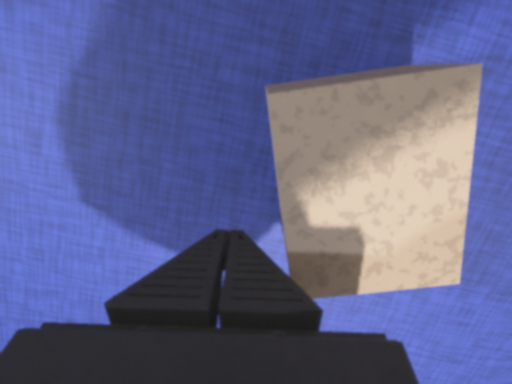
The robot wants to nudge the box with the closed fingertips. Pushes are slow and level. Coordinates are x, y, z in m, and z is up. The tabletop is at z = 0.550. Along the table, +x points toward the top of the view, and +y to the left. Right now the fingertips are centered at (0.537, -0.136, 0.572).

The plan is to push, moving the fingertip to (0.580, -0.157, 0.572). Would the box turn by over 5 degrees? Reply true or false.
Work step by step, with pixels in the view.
The push goes from (229, 236) to (283, 129).
In the view, it goes mostly up.
The center of mass is at (353, 175).
The push's line passes left of the center of mass.
Pushing up, left of the center of mass, turns it clockwise.
Answer: true

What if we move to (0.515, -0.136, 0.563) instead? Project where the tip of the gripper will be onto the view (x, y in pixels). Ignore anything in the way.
(232, 268)

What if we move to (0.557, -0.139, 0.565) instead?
(236, 184)

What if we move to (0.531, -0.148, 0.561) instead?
(259, 236)

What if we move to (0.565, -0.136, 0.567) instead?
(228, 166)

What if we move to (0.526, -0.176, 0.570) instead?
(325, 256)

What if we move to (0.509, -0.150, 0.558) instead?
(262, 273)
